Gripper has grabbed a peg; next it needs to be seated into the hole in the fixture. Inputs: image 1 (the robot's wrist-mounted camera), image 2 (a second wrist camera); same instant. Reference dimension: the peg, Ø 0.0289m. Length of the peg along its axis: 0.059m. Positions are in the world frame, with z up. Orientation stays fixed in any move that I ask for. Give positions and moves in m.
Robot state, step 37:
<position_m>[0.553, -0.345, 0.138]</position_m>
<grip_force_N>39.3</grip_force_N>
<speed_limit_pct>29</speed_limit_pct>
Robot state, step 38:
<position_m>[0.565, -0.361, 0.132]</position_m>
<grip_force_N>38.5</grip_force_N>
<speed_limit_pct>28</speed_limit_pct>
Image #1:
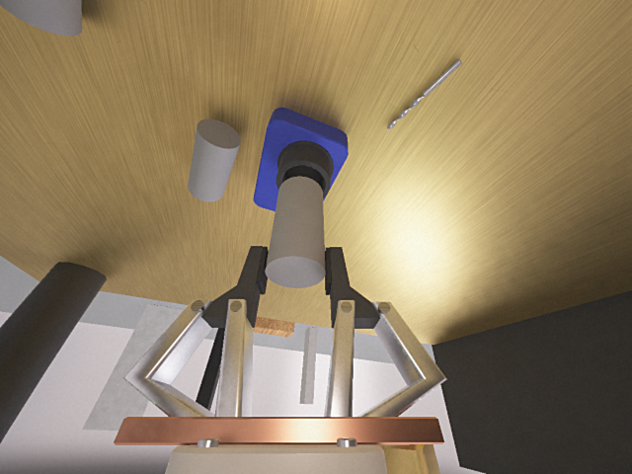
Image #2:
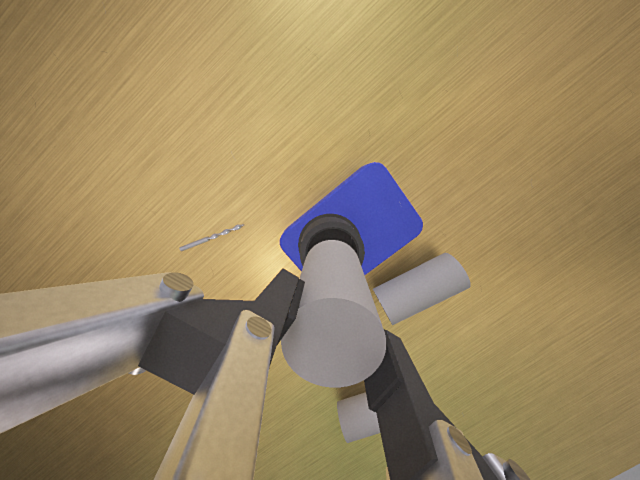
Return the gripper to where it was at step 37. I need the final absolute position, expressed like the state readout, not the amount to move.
[0.553, -0.345, 0.138]
